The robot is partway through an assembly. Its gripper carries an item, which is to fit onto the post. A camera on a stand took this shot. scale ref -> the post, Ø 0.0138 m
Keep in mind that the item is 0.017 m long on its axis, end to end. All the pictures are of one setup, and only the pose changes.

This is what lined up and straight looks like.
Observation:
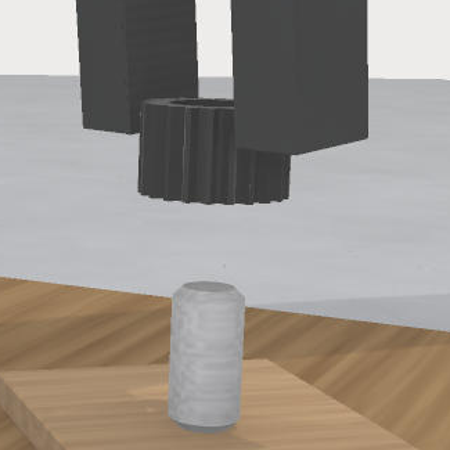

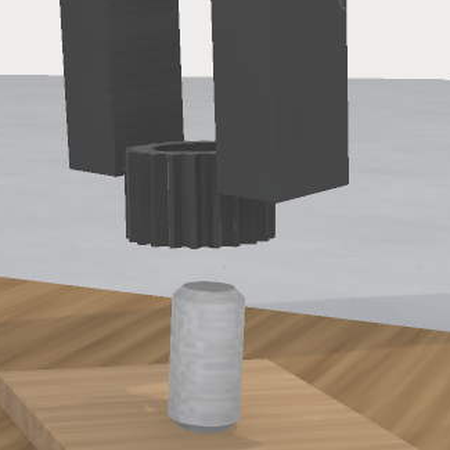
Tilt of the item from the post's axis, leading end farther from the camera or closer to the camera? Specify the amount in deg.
0°
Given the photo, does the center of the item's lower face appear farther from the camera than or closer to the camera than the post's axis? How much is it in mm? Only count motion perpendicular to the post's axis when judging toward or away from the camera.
Farther, 1.6 mm
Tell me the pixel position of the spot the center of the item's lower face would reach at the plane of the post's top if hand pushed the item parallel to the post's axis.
(198, 284)

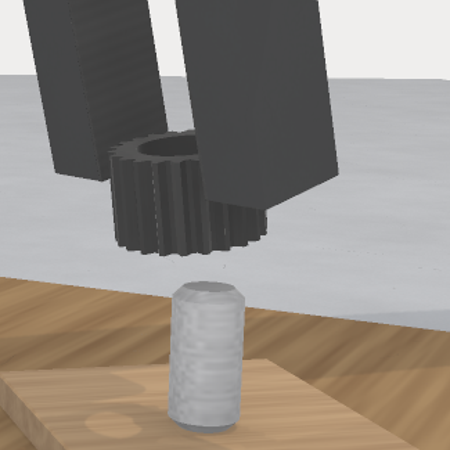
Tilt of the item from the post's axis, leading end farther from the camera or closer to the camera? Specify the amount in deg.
Farther, 6°
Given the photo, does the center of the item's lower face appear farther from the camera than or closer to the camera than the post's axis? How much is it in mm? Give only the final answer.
Closer, 3.9 mm
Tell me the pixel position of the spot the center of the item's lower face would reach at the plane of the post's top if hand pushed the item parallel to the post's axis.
(188, 289)

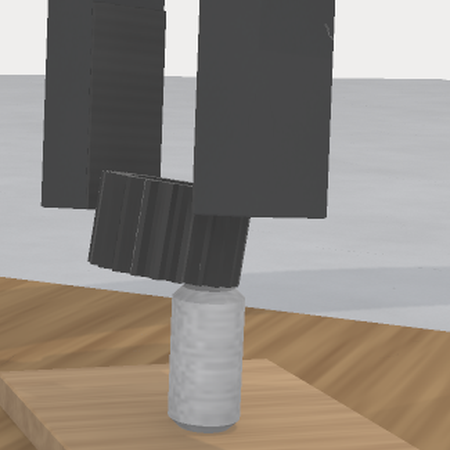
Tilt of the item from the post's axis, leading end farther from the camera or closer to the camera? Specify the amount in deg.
Closer, 6°
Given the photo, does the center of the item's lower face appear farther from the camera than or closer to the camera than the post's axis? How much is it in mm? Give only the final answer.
Closer, 8.1 mm
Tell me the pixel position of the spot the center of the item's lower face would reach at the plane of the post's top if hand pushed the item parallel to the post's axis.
(162, 293)

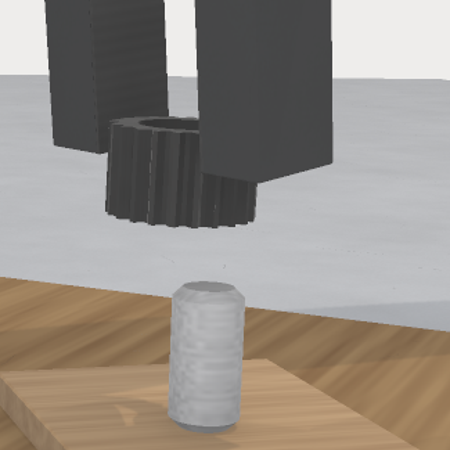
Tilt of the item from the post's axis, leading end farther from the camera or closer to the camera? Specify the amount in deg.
Farther, 1°
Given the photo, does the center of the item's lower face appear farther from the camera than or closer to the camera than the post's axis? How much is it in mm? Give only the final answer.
0.0 mm
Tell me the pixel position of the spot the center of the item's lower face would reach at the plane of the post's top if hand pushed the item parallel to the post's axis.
(176, 285)

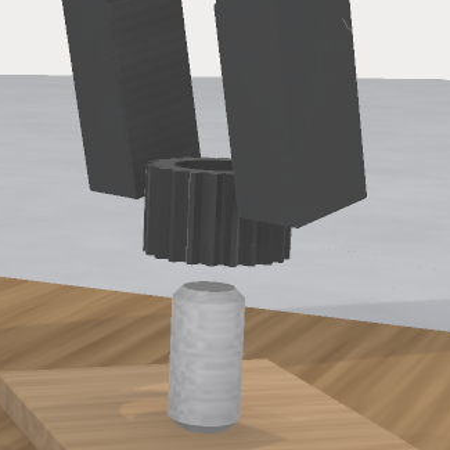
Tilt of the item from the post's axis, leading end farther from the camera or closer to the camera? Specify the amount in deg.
0°
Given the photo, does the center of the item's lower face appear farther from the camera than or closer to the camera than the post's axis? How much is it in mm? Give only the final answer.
Farther, 5.9 mm
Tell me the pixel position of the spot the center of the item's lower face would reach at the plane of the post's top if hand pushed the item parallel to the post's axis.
(214, 280)

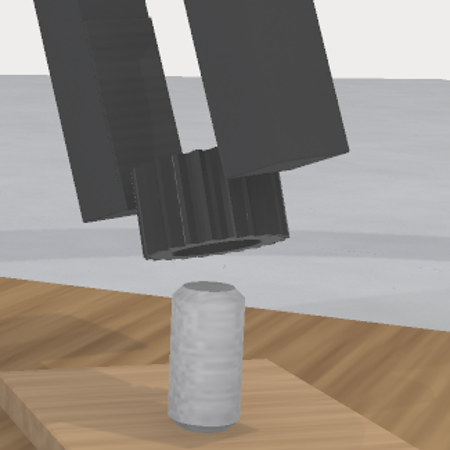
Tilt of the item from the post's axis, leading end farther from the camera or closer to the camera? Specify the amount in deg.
Closer, 16°
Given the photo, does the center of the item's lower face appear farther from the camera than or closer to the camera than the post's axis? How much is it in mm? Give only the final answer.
Farther, 5.1 mm
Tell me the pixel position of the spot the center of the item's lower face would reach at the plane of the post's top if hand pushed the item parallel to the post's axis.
(214, 281)

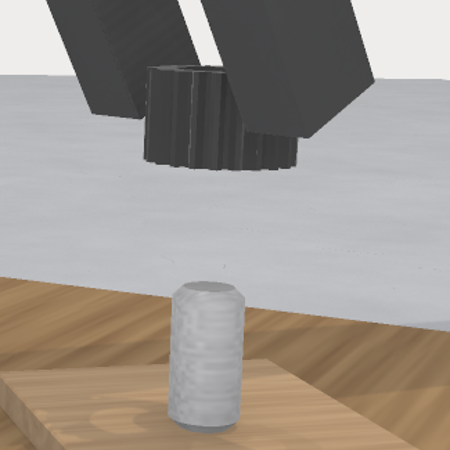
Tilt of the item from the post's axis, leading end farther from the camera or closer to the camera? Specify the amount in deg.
0°
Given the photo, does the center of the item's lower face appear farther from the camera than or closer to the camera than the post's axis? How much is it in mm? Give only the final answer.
Closer, 1.8 mm
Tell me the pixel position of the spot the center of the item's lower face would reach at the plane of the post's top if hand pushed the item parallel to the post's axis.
(214, 288)
